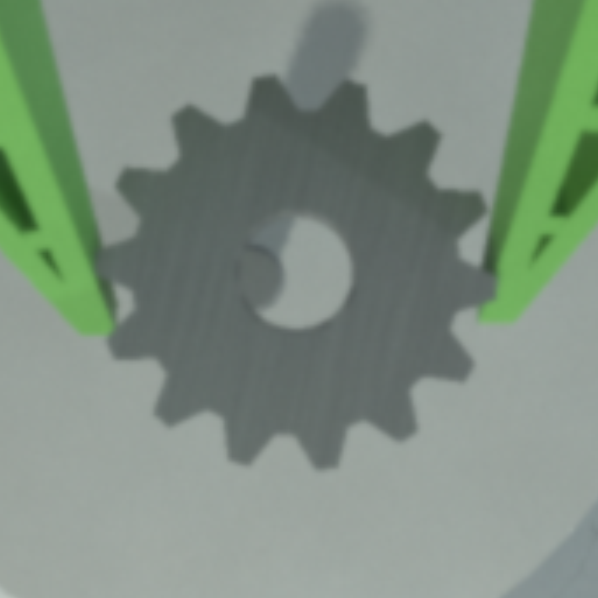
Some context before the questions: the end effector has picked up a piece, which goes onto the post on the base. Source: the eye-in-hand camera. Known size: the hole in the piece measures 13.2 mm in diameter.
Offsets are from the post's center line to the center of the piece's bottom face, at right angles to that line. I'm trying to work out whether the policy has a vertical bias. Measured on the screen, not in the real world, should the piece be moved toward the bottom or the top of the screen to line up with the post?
Bottom
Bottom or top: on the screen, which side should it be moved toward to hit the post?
bottom
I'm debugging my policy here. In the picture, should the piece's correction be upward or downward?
Downward
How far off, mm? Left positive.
-4 mm
